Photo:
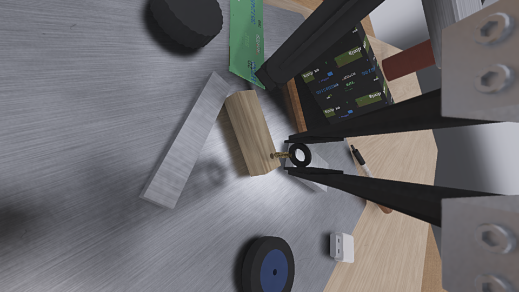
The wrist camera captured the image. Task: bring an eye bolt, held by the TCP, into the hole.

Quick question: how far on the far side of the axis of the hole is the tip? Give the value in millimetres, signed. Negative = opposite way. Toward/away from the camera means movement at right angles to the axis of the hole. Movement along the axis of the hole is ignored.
-1.5

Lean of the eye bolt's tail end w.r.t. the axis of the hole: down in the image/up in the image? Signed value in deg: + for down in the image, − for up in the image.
10

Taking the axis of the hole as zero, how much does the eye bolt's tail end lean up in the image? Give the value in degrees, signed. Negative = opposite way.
-10
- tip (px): (275, 154)
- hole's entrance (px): (272, 155)
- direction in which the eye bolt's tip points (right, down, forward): [-0.69, 0.01, 0.72]
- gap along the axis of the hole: 4.9 mm
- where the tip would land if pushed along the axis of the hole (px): (270, 156)
